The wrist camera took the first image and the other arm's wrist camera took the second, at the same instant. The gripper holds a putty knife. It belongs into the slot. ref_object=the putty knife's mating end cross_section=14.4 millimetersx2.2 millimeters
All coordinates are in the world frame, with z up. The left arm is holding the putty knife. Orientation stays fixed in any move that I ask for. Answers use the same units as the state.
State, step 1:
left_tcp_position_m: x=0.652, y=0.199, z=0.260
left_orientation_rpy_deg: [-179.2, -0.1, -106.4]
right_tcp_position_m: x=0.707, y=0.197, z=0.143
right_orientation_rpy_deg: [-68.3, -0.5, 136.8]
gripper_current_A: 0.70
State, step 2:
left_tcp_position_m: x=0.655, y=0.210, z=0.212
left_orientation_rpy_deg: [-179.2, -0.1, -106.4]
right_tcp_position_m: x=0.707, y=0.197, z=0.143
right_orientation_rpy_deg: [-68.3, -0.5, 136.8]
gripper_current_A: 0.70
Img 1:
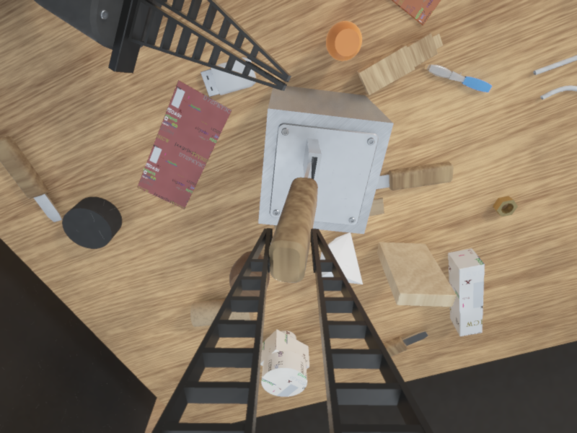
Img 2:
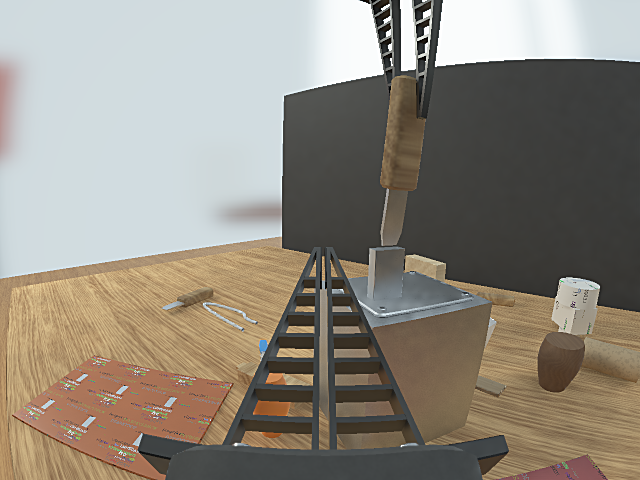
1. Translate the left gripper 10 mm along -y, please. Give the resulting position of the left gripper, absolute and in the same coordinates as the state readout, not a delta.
x=0.655, y=0.200, z=0.212
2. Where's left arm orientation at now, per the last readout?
[-179.2, -0.1, -106.4]
